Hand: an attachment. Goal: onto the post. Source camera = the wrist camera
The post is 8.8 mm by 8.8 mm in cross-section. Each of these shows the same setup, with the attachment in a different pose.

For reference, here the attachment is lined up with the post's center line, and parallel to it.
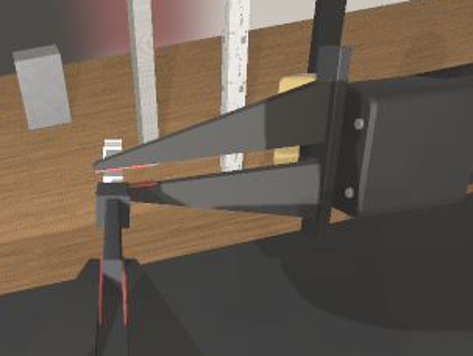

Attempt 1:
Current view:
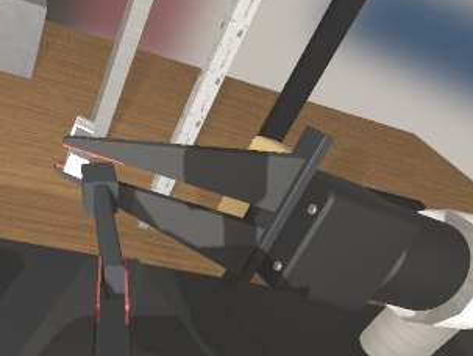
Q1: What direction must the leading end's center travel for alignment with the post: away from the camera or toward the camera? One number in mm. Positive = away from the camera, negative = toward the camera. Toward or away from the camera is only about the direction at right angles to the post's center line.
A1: -1.0
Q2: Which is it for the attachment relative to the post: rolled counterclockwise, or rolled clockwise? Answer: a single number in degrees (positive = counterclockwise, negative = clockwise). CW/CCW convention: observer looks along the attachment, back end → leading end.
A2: 25
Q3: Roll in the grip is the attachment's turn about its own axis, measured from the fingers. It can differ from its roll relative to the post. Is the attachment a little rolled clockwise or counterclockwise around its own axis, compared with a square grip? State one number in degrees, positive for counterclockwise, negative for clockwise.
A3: 0

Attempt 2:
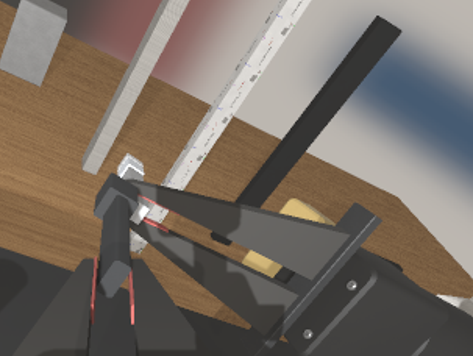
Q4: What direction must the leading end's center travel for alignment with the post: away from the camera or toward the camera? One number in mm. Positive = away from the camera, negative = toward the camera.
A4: 9.9
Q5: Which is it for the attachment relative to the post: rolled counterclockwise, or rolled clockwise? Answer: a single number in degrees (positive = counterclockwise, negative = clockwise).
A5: 2
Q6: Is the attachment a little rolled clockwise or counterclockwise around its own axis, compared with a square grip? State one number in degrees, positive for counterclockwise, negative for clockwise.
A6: -32

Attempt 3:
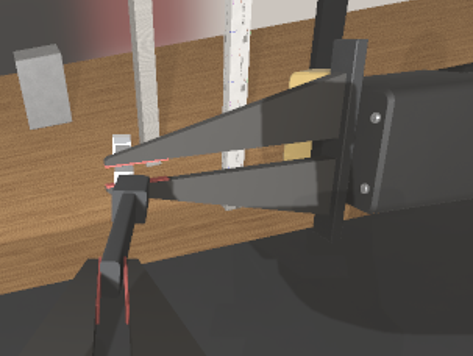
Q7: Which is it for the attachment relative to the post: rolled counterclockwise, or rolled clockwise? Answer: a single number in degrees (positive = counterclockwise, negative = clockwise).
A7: 0
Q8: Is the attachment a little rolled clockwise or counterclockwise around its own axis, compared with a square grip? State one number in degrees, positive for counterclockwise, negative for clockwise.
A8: 0

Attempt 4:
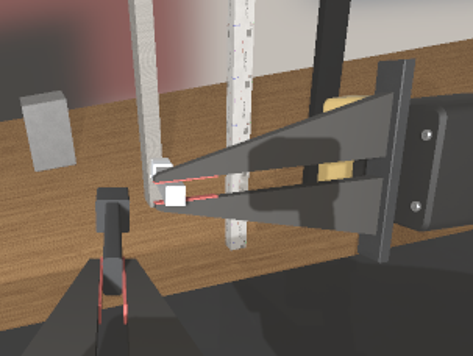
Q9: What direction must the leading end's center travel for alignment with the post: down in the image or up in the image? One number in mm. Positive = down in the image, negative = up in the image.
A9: -0.7
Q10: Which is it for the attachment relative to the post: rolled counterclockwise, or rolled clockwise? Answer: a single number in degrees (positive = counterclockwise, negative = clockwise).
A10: 0
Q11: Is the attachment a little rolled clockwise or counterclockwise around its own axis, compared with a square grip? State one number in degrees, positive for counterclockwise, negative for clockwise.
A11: 0

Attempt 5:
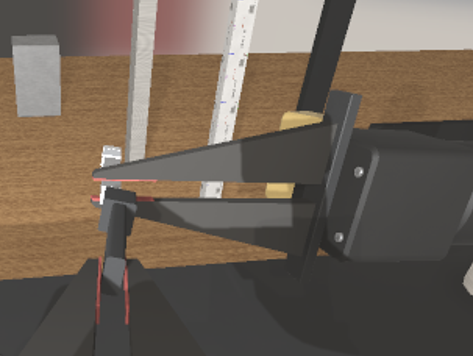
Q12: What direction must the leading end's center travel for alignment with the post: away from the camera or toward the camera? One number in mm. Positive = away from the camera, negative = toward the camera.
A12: 0.0
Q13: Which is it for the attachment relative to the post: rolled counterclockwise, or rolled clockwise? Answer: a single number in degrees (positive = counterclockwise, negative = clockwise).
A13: -2
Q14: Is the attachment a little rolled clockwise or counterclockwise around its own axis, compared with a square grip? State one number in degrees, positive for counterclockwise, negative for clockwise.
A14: -11
